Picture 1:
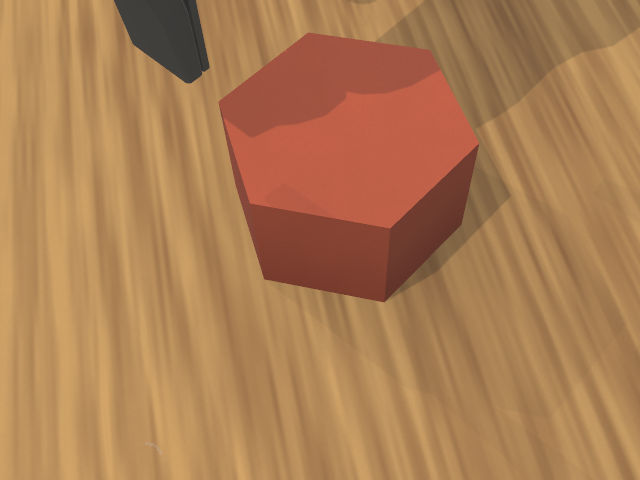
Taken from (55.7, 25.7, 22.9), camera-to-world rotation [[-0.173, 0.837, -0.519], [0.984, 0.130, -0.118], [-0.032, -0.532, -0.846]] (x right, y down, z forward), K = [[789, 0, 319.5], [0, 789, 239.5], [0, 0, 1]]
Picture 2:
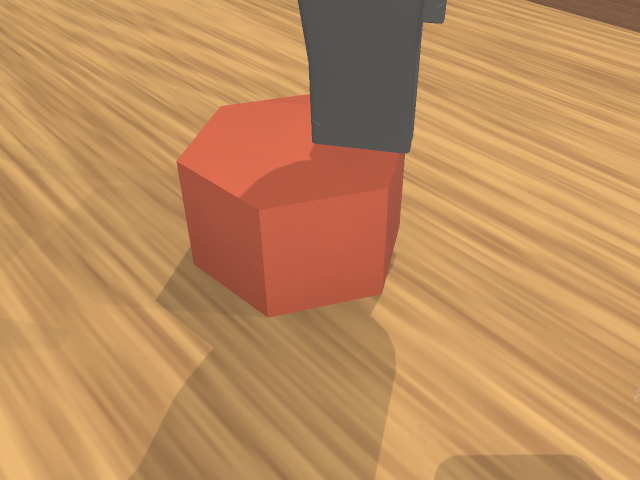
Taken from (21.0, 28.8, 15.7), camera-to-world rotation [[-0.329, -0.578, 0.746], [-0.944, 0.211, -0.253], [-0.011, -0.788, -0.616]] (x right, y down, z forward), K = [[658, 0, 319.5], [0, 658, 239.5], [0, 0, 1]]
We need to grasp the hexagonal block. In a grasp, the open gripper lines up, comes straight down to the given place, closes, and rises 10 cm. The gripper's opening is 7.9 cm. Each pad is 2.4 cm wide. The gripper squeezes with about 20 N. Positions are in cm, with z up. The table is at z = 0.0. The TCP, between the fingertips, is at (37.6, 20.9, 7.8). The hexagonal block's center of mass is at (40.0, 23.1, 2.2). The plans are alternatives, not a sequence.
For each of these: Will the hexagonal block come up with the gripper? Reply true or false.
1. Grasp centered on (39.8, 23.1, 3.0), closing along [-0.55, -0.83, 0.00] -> true
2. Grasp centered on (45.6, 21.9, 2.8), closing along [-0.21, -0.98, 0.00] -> false
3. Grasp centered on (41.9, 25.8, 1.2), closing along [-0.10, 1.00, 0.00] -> false
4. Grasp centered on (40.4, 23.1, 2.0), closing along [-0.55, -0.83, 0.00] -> true
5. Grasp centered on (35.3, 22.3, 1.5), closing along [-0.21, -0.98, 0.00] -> false
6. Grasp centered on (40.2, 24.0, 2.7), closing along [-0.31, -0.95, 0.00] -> false
